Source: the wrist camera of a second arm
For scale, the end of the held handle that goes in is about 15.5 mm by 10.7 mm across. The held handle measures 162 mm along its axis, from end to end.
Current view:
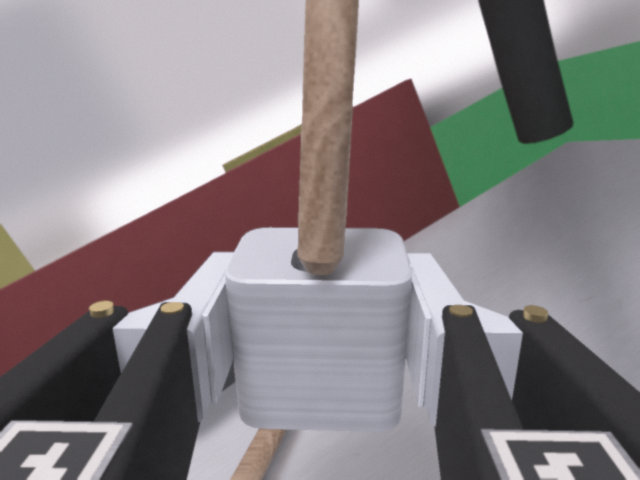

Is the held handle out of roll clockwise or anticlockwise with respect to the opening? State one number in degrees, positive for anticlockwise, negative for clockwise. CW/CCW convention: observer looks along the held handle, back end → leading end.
-2
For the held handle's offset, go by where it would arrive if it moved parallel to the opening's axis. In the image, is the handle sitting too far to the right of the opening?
Yes
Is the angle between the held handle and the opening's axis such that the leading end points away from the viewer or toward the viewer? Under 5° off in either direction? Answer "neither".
Toward
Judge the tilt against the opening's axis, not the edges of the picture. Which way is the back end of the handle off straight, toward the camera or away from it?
Away from the camera, by 7°.
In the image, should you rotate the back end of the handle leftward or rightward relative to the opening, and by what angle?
Leftward, 3°
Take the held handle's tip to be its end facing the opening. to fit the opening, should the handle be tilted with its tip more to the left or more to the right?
right
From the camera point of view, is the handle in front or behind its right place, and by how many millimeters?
In front, 9.0 mm
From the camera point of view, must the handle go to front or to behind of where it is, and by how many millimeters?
To behind, 9.0 mm
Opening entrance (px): (315, 257)
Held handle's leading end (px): (320, 268)
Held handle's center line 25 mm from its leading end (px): (325, 163)
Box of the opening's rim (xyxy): [290, 244, 338, 272]
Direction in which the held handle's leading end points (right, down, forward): [-0.04, 0.96, 0.27]
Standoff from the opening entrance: 1.4 mm
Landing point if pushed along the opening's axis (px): (320, 273)
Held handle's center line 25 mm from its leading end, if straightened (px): (319, 165)
